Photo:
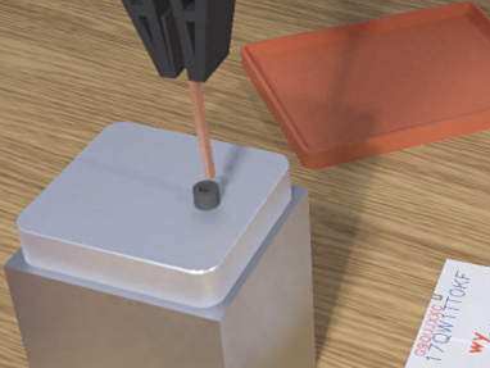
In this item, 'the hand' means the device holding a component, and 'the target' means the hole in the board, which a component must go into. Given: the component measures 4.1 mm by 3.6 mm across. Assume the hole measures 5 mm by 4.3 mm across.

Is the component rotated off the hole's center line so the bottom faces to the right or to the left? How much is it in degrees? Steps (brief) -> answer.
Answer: Bottom at [210, 176]
30 mm back along its center line: [196, 98]
If it were straight, that would be at [201, 97]
The difference has a component of 4.9 px to the left
At about 3.34 px/mm, that's 4.9 / 3.34 = 1.5 mm
Its top leans asin(1.5 / 30) = 3° that way, so its bottom points to the right
So: Right, 3°
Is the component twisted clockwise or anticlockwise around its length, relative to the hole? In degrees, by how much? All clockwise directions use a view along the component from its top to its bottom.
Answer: Unclear from this view: somewhere between 18° clockwise and 22° anticlockwise. A closer look or another angle would help.
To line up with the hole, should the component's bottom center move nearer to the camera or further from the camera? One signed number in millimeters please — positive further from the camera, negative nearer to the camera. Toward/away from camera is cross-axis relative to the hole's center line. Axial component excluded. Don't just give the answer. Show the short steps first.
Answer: Bottom at [210, 176], hole at [205, 188]
Gap along the axis ≈ 4.2 mm
Pushed straight in, it lands at [211, 186]
Its miss has a component of 0.5 px further from the camera
Scale that way ≈ 1.86 px/mm
Offset = 0.5 / 1.86 = 0.3 mm
So: -0.3
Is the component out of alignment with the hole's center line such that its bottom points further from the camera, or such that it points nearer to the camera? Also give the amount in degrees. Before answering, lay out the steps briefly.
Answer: If it were straight, the component would be seen about 54° from end-on
It's seen about 53° from end-on
Its top leans 54 - 53 = 1° nearer to the camera, so its bottom points further from the camera
So: Further, 1°
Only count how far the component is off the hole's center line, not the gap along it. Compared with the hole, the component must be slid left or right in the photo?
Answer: Left
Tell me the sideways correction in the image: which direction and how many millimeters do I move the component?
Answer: Left, 1.9 mm
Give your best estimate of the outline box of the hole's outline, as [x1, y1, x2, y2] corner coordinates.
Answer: [198, 183, 212, 192]
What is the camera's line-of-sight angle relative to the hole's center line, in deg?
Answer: 53°
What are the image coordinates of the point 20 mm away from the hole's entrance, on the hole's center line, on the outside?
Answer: [199, 136]
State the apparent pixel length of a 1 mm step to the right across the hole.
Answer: 3.2
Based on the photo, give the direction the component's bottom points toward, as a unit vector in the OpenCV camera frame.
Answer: [0.04, 0.80, 0.60]
